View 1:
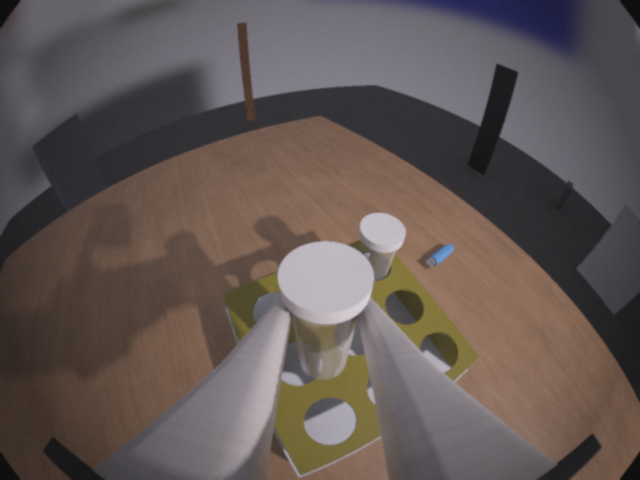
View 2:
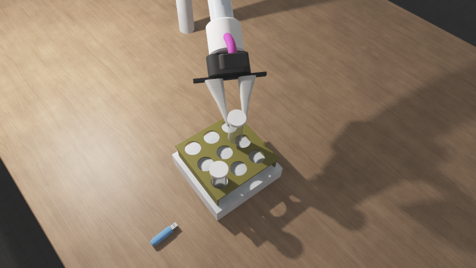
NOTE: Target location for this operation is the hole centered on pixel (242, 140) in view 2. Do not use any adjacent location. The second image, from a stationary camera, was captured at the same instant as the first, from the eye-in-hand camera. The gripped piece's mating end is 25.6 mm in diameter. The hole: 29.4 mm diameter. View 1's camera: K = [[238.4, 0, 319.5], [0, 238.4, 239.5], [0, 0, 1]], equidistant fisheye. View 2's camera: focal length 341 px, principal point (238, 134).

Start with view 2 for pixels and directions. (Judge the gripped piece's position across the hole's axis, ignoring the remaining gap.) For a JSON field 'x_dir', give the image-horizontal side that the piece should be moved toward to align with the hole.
right
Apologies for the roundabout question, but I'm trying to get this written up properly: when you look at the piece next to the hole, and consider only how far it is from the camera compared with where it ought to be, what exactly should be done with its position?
Move it farther from the camera
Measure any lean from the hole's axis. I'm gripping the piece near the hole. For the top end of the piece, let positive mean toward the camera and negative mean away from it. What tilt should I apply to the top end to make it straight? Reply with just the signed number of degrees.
-7.7
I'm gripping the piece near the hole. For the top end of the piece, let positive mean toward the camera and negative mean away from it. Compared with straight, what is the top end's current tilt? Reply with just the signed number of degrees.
7.7
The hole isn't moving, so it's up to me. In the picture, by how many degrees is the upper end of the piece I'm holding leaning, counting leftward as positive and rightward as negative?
-1.9°
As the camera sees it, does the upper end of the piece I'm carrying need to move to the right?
No
